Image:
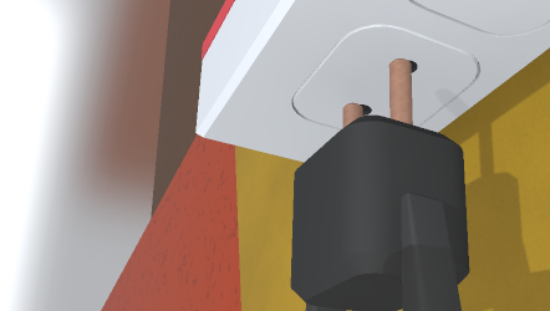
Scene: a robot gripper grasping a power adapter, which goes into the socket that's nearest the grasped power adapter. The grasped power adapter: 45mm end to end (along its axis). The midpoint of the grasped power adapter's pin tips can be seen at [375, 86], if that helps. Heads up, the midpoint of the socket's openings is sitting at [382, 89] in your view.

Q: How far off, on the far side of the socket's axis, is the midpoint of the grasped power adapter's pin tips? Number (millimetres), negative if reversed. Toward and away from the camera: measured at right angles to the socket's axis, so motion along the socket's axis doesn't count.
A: -5.7
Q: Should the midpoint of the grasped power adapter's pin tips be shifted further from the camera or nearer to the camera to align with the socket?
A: further
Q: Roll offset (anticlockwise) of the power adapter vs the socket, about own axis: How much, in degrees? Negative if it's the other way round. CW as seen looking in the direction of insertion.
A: -1
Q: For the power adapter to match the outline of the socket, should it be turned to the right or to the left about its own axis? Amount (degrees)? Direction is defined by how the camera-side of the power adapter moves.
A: 1 deg left
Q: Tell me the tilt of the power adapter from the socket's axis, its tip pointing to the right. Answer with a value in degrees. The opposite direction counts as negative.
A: 0
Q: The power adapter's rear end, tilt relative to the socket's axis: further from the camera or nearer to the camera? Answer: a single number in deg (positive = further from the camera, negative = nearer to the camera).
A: 1
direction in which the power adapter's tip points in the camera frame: [-0.01, -0.95, 0.30]
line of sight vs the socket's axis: 57 deg
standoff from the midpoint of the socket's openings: 2.8 mm
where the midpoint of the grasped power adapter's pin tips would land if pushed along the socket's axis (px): [375, 74]
